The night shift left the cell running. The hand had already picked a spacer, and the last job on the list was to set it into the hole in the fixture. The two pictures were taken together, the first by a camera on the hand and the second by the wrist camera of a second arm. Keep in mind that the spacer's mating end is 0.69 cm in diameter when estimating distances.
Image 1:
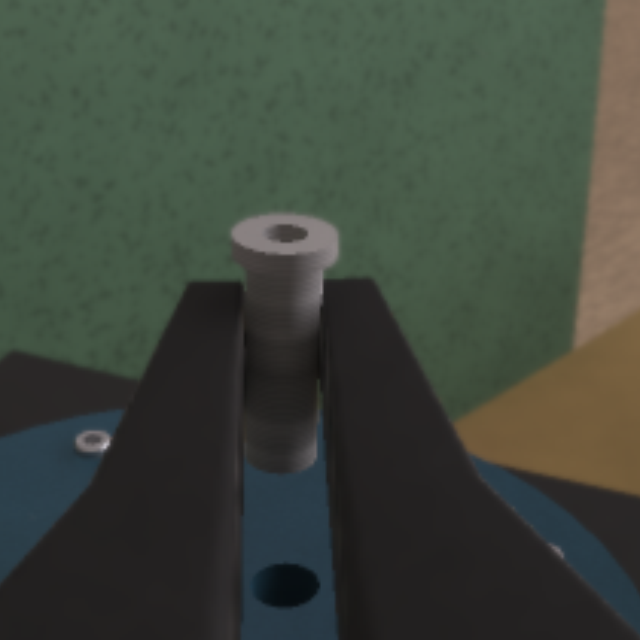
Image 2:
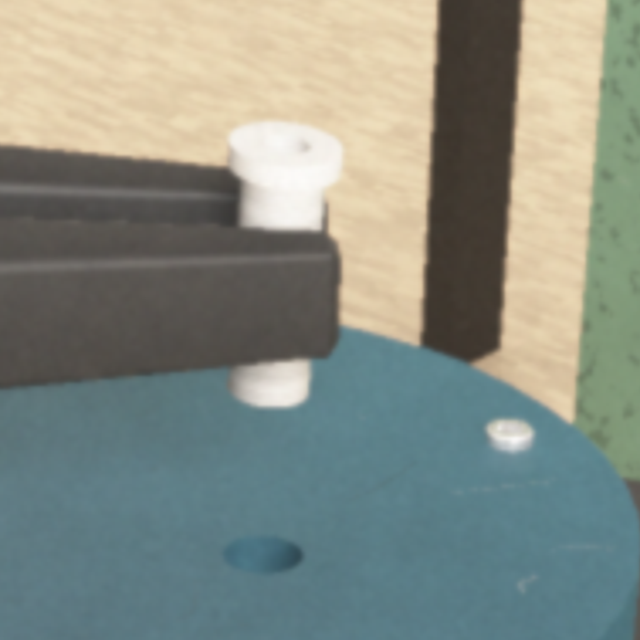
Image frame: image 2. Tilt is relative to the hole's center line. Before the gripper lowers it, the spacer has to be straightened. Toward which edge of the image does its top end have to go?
Left

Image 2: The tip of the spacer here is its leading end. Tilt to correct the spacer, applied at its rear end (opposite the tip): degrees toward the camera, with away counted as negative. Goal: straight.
-2°

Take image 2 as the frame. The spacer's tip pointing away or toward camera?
away
